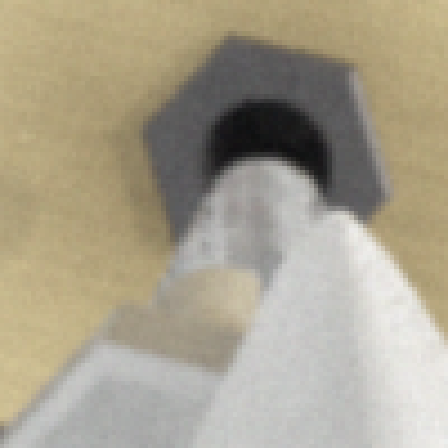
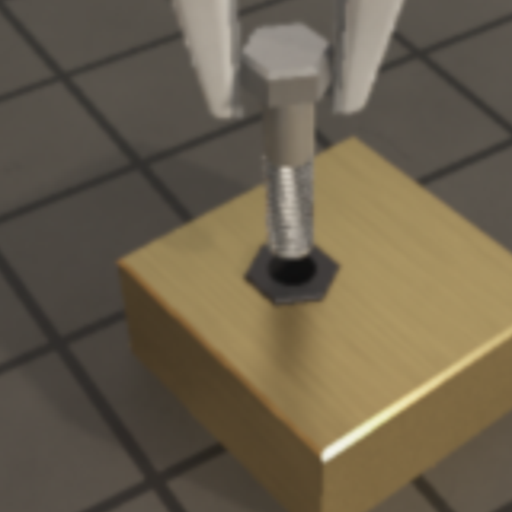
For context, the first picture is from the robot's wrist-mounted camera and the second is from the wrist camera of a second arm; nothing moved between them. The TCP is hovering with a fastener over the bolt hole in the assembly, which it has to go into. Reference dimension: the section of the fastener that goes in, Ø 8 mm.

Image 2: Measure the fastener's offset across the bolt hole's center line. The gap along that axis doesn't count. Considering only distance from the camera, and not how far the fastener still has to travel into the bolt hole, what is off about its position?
It is too close to the camera
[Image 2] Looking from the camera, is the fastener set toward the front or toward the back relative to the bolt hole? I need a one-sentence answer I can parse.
It is set toward the front.
